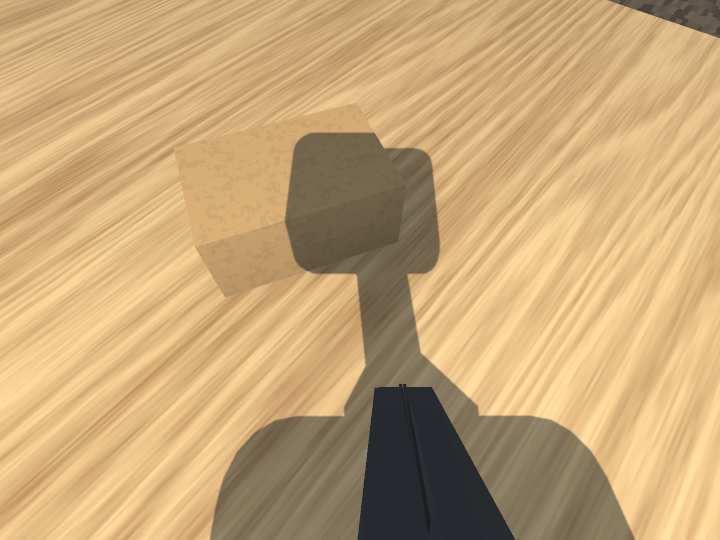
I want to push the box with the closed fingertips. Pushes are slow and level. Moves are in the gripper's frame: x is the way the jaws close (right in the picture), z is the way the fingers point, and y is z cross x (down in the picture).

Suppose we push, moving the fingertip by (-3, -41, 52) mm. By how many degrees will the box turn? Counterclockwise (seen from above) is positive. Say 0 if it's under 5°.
18
